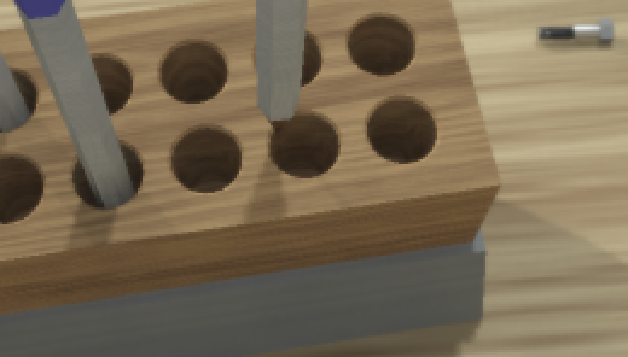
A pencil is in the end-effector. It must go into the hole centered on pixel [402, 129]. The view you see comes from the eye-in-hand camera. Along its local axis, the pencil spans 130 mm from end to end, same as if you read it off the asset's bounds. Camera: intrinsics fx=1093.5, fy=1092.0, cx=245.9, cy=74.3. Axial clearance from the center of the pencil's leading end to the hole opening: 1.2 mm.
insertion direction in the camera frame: [0.03, 0.46, 0.89]
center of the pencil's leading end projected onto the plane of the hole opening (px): (277, 132)
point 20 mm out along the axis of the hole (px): (414, 79)
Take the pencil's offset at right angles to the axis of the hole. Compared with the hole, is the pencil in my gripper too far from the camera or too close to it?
It's too close to the camera.
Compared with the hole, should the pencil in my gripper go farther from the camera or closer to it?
It should go farther from the camera.
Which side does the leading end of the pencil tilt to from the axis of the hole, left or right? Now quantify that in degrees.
1° left
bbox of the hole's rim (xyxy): [367, 98, 437, 162]
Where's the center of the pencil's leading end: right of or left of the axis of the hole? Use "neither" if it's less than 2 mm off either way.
left
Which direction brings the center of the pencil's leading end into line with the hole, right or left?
right
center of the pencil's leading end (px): (277, 130)
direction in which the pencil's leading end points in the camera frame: [0.01, 0.40, 0.92]
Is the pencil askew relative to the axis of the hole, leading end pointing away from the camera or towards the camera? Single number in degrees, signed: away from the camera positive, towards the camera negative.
4
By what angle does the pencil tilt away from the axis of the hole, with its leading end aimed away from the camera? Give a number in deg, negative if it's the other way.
4
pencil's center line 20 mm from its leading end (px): (278, 86)
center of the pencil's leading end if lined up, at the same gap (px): (403, 127)
